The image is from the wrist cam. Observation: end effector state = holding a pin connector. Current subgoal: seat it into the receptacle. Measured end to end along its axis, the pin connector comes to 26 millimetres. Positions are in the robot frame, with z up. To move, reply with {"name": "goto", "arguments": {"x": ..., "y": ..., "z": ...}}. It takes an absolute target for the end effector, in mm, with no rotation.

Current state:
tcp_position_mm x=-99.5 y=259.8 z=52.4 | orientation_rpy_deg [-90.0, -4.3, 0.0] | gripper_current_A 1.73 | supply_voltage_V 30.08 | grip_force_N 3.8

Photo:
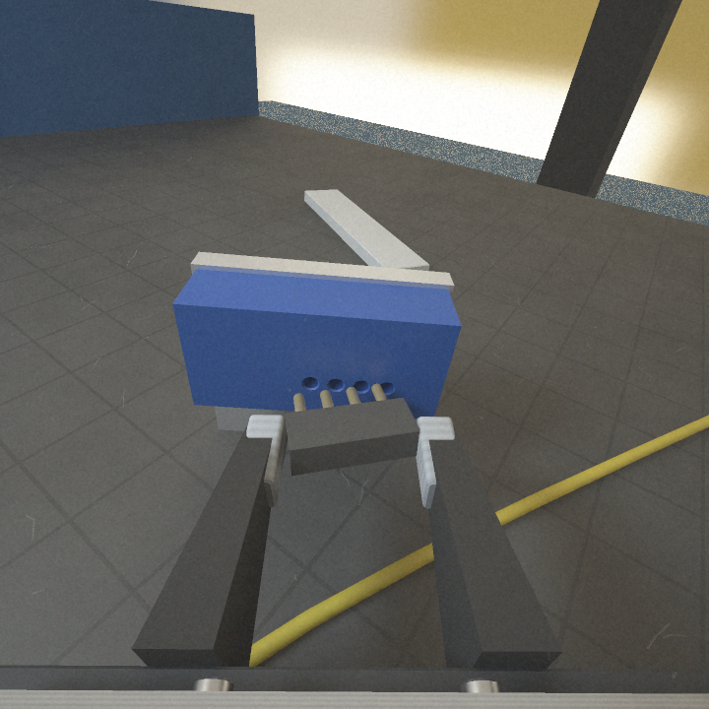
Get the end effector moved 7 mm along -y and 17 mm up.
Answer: {"name": "goto", "arguments": {"x": -99.5, "y": 252.8, "z": 69.4}}
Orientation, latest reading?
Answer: [-90.0, -4.3, 0.0]
